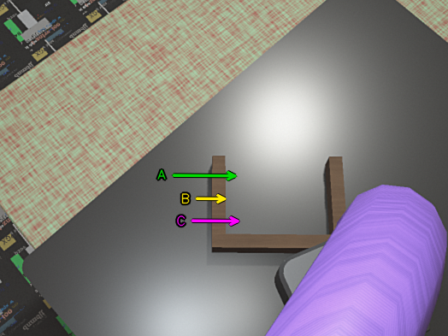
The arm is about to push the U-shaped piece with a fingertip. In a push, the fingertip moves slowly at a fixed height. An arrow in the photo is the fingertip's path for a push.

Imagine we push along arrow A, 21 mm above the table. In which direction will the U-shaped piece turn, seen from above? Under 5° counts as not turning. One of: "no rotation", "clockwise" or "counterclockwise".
clockwise
